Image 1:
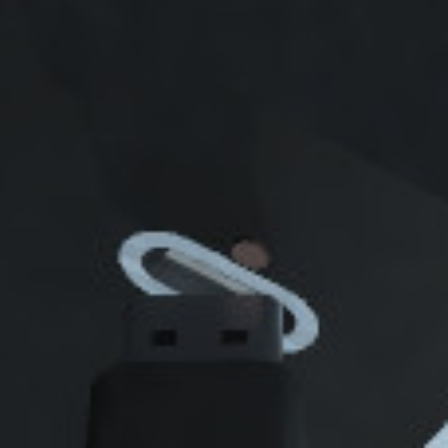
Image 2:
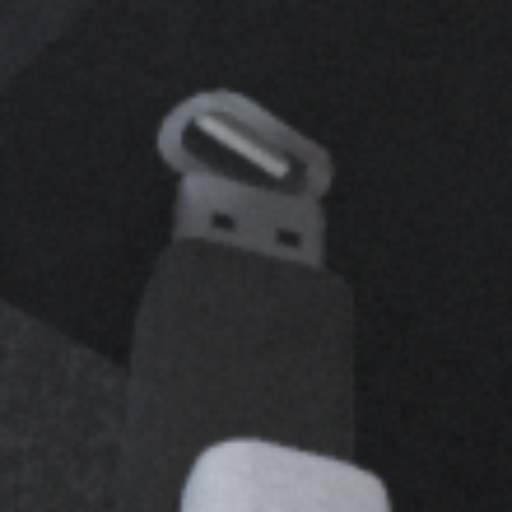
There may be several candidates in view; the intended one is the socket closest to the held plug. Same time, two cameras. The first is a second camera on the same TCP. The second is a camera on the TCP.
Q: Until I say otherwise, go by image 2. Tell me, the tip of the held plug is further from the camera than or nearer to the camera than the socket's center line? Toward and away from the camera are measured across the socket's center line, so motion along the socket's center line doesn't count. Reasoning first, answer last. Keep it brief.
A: Image 2: tip at (251, 200), socket at (246, 156)
Image 1: tip at (203, 308), socket at (218, 291)
Let g be the gap along the axis, d the offset away from image 2's camera, and s the offset to the right in image 2
s ≈ -0.5 mm
In image 2 it looks 2.3 mm out along the axis: 0.68 g + 0.73 d = 2.3
In image 1 it looks 1.1 mm out along the axis: 0.81 g - 0.4 d + 0.44 s = 1.1
Solving: g = 2.2 mm, d = 1.1 mm
So: further
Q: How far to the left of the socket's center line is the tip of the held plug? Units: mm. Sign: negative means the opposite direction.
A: +0.5
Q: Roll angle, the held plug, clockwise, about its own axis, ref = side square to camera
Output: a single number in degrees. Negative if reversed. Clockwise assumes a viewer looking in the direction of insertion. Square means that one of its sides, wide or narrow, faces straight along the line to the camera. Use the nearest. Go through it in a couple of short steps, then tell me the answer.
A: Across its tip, its midline runs from (179, 181) to (322, 219)
Square to the camera, that would run from (175, 196) to (326, 204)
So it's rolled about 15° clockwise
So: +15
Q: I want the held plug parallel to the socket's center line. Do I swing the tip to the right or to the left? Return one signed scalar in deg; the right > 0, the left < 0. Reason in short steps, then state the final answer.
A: Tip at (251, 200)
10 mm back along its center line: (242, 344)
If it were straight, that would be at (296, 335)
The difference has a component of 53.6 px to the left
At about 19.83 px/mm, that's 53.6 / 19.83 = 2.7 mm
Its rear end leans asin(2.7 / 10) = 16° that way, so its tip points to the right
So: -16
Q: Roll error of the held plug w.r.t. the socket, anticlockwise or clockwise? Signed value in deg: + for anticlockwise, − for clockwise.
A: +28
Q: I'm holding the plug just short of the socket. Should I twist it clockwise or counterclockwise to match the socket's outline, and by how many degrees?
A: Clockwise, 28 degrees.
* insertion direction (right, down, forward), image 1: [0.26, -0.57, 0.78]
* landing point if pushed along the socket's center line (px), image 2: (242, 174)
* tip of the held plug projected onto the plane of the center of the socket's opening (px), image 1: (214, 276)
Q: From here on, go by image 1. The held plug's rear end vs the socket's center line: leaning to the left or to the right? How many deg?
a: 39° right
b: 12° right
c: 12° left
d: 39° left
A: b
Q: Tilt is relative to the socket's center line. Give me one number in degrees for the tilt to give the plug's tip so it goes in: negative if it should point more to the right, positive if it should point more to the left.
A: -12°
